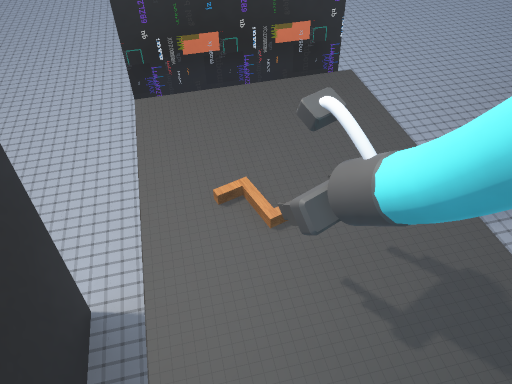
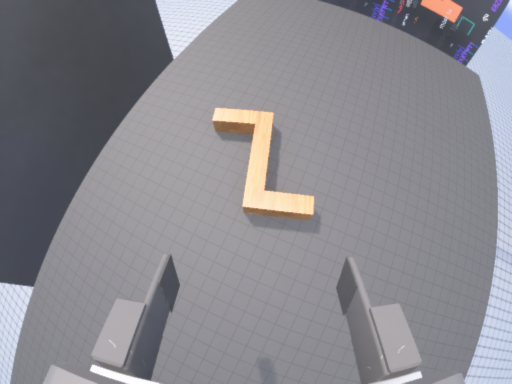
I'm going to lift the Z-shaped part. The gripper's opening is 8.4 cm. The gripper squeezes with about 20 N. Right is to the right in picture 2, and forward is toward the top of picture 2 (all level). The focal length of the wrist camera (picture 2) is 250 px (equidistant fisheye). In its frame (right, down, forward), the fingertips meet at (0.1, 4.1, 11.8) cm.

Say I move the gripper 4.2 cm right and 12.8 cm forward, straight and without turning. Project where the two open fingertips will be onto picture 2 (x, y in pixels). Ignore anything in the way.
(256, 79) and (369, 87)

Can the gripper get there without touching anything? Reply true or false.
true
